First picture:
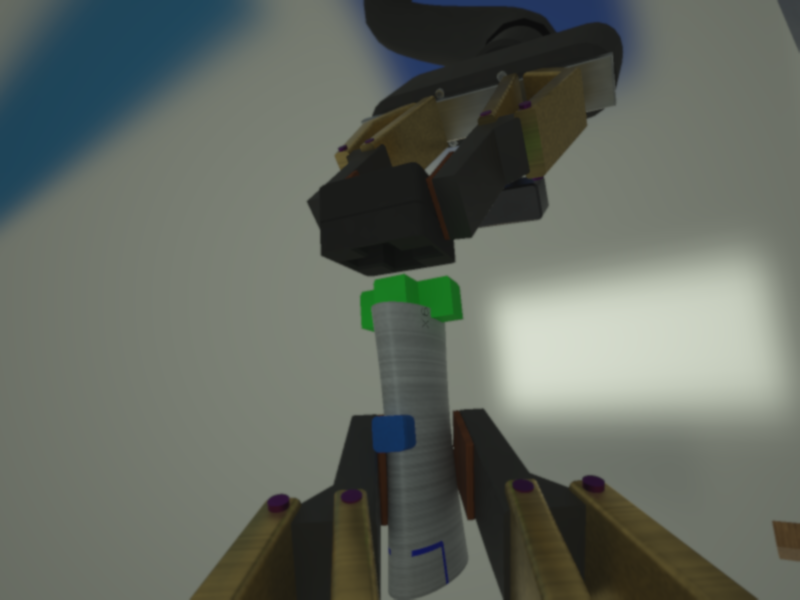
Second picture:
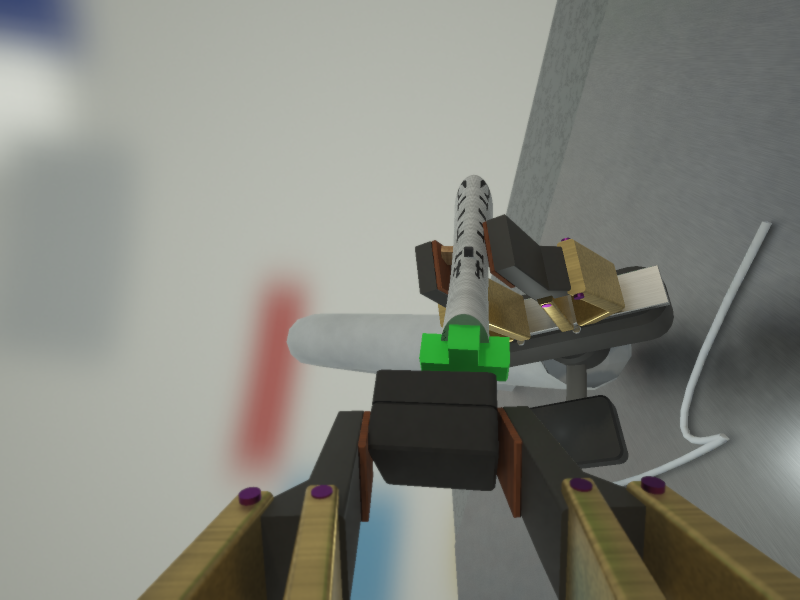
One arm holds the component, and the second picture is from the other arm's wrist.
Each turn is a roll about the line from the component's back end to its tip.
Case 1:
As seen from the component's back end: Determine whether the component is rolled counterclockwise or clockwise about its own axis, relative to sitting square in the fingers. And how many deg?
26° counterclockwise

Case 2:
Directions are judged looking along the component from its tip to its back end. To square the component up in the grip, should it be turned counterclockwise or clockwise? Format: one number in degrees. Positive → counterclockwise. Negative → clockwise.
26

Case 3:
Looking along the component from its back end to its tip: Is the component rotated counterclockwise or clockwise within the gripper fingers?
Counterclockwise

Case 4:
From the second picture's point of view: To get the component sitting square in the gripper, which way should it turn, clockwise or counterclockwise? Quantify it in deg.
26° counterclockwise
